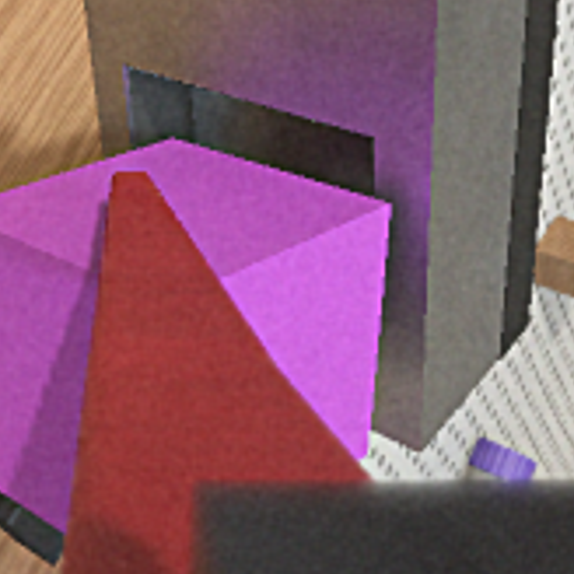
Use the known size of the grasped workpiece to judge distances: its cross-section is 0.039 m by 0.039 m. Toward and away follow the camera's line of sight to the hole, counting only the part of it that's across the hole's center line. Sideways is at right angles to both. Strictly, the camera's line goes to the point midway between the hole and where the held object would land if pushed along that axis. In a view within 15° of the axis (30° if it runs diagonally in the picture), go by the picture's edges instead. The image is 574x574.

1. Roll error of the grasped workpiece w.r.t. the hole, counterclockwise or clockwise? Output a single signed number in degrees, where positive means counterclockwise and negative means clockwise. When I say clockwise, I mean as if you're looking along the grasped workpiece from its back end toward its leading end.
4
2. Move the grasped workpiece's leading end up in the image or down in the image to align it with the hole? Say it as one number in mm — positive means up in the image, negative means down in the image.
9.8
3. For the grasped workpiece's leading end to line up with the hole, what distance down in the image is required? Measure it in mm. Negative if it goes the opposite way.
-9.8
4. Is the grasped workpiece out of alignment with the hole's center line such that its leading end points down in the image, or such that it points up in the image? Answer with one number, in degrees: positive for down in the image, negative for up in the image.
12
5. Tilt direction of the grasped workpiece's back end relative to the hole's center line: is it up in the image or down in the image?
Up
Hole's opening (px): [244, 221]
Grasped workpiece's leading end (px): [266, 290]
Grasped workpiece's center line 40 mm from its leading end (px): [75, 380]
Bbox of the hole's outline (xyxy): [124, 68, 370, 380]
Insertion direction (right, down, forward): [0.68, -0.45, 0.58]
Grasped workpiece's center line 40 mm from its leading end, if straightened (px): [94, 448]
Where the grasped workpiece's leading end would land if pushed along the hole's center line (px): [288, 269]
